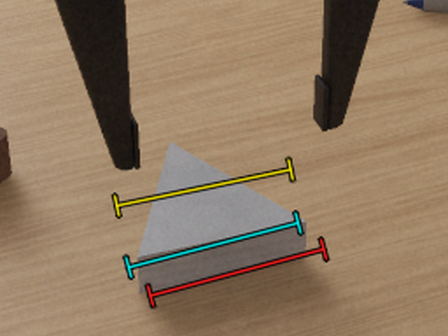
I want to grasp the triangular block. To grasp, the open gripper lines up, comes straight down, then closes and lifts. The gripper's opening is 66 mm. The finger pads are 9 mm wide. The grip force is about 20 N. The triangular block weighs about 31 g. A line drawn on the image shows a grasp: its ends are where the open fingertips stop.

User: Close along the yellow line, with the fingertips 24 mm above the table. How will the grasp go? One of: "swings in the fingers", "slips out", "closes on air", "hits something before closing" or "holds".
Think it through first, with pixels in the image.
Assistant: Open fingertips: (116, 205) and (290, 169)
Way in: clear.
Between the pads: nothing. They close 8 mm short of it.
Answer: closes on air
